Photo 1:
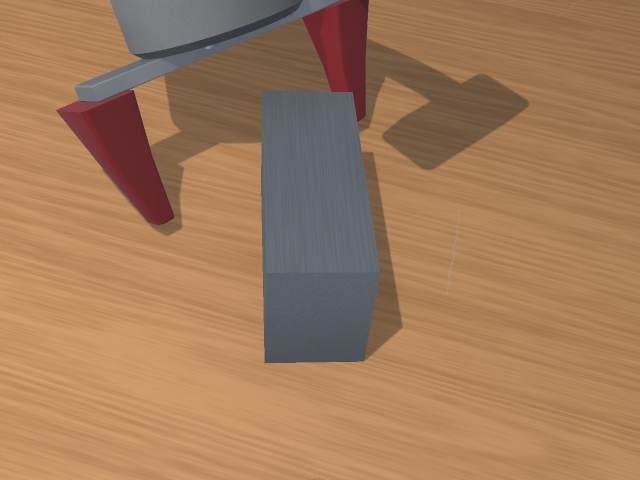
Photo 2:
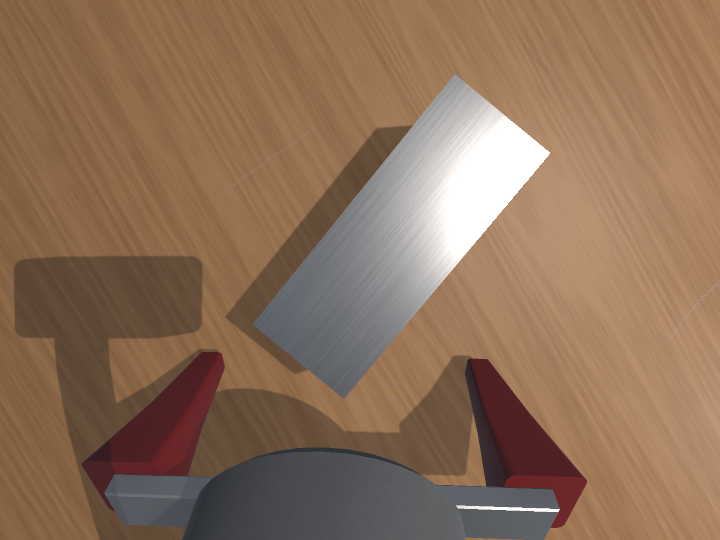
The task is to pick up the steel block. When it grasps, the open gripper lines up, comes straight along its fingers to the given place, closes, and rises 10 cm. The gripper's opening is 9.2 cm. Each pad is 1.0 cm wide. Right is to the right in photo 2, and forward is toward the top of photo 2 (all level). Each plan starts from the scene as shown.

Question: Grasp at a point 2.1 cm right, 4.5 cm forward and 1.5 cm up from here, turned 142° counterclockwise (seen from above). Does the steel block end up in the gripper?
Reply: Yes.

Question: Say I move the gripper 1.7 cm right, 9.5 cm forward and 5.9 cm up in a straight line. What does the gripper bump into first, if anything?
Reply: Nothing

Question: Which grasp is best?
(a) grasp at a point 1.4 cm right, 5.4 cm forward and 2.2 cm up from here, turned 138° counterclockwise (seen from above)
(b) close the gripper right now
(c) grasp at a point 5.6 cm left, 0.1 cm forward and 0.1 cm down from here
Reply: (a)

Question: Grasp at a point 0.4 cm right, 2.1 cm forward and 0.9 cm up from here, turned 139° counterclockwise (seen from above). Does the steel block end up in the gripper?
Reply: Yes.

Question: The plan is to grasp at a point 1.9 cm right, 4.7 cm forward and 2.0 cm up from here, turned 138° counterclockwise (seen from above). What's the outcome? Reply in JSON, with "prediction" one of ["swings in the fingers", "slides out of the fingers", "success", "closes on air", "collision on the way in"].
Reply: {"prediction": "success"}

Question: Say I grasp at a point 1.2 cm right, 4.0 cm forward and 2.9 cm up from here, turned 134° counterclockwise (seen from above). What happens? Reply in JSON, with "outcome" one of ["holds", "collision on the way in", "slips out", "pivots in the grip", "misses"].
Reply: {"outcome": "holds"}
